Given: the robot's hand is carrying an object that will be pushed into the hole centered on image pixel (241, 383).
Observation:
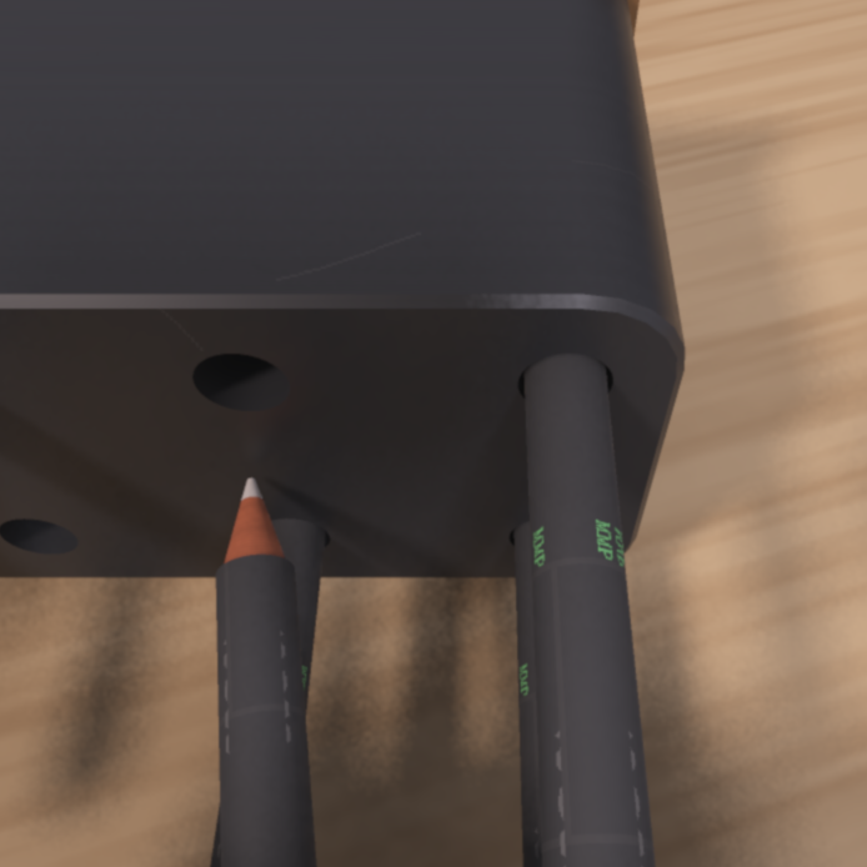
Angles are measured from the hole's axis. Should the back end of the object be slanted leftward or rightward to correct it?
It should be slanted leftward.

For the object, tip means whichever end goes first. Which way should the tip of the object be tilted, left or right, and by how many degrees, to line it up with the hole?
Right, 10 degrees

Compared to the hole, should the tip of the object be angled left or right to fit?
Right.

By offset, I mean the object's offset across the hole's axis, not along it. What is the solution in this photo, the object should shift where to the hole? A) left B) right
A

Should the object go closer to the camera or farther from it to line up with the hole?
Closer

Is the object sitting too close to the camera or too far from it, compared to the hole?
Too far

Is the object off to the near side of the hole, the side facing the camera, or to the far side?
far

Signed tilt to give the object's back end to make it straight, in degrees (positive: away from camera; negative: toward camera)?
+4°

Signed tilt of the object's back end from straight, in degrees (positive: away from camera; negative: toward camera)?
-4°
